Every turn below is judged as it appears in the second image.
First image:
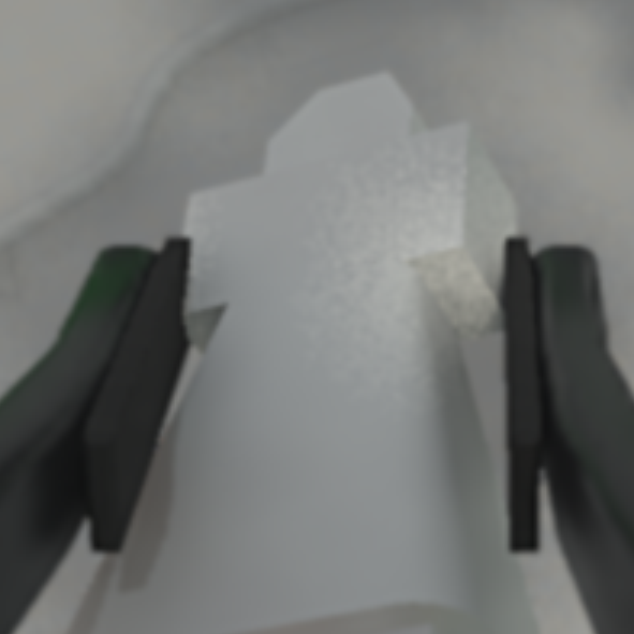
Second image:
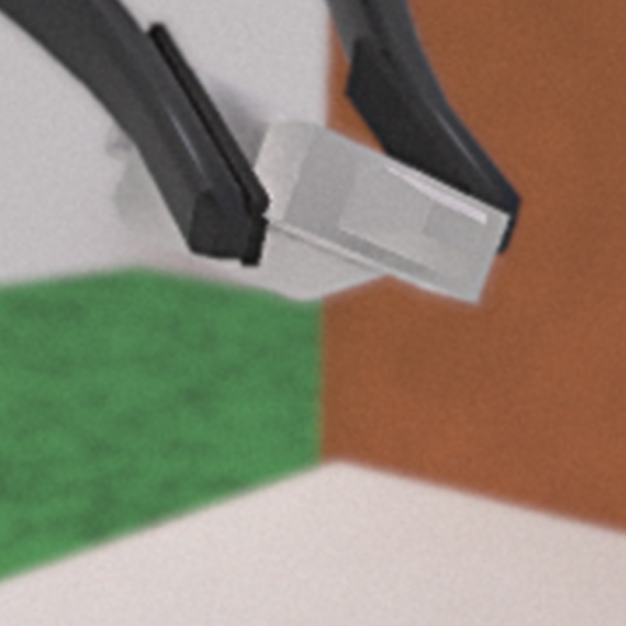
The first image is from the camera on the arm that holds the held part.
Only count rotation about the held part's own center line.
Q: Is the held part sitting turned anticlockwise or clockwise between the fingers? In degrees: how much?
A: clockwise, 22 degrees
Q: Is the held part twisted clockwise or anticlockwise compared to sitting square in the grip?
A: clockwise
